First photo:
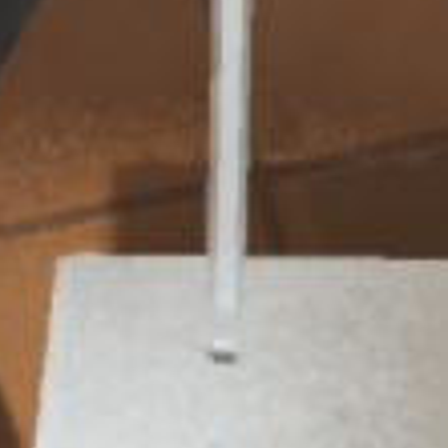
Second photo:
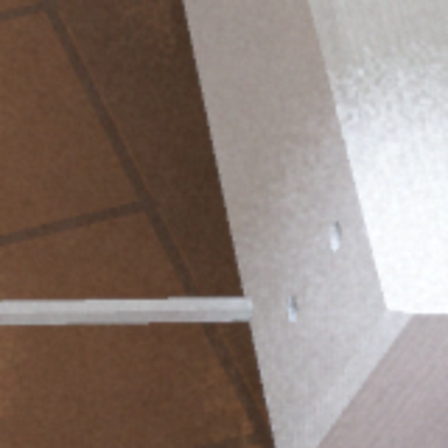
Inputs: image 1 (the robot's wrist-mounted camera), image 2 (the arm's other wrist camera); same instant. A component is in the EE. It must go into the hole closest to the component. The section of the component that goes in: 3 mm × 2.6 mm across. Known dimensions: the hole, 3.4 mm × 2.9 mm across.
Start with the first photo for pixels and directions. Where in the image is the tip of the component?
(225, 302)
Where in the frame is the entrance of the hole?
(223, 352)
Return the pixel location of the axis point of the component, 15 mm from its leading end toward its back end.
(228, 139)
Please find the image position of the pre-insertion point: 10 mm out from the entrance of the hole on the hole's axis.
(226, 246)
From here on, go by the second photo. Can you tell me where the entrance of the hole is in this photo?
(292, 308)
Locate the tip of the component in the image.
(249, 309)
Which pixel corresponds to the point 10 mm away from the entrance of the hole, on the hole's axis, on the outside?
(202, 310)
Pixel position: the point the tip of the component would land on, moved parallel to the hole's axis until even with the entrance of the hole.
(292, 308)
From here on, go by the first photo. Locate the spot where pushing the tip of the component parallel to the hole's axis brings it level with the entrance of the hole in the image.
(223, 352)
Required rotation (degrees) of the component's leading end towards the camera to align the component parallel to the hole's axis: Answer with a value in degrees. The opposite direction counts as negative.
0
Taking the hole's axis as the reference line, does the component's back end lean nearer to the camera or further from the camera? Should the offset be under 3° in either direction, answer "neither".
neither
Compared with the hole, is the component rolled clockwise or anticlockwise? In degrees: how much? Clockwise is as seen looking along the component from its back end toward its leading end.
Unclear from this view: probably between 11° clockwise and 29° anticlockwise. A closer look or another angle would help.
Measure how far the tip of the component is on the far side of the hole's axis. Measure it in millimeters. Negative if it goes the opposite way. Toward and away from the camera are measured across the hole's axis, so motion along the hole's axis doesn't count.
0.0
